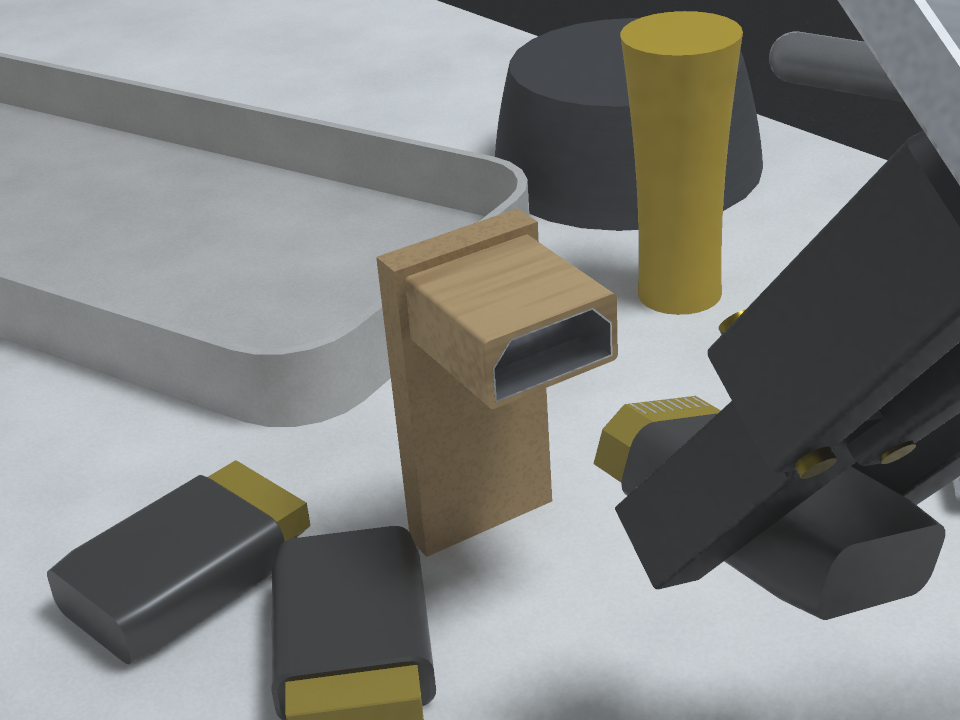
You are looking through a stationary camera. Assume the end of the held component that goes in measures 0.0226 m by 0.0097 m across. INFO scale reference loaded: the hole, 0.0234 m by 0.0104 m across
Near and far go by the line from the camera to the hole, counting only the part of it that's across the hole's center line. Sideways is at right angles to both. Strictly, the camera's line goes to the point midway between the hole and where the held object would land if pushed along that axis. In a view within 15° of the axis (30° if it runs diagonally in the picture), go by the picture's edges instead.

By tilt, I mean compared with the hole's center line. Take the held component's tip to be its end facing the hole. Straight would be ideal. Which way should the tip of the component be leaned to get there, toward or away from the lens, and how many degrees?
Away from the lens, 4°
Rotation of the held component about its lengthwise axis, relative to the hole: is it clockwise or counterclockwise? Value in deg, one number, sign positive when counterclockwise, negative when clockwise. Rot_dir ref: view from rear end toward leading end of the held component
-20
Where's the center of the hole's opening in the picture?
[553, 351]
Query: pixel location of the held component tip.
[651, 427]
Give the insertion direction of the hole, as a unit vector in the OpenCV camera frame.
[-0.52, -0.43, 0.74]
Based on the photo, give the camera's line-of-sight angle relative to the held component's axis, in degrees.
53
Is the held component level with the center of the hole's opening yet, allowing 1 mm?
No
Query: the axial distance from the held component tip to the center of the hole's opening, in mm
28
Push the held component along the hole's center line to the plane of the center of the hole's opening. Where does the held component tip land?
[553, 351]
